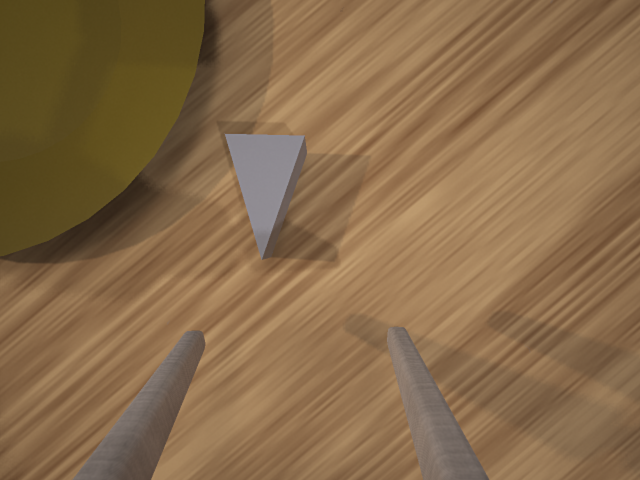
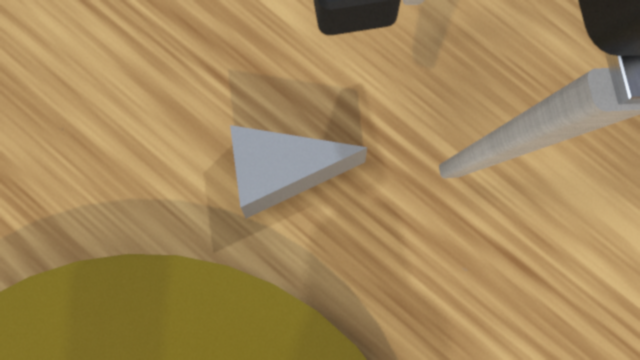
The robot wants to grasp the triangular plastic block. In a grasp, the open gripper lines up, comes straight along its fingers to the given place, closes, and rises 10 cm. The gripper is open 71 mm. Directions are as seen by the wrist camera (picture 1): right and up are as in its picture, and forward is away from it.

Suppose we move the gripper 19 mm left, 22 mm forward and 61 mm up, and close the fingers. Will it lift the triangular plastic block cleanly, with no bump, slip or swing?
No.

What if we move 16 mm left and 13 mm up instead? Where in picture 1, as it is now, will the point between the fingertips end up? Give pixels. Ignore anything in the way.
[253, 303]

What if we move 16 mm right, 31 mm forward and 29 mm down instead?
[333, 376]

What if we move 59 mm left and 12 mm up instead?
[143, 307]

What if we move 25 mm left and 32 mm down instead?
[230, 419]

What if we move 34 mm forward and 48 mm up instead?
[301, 218]
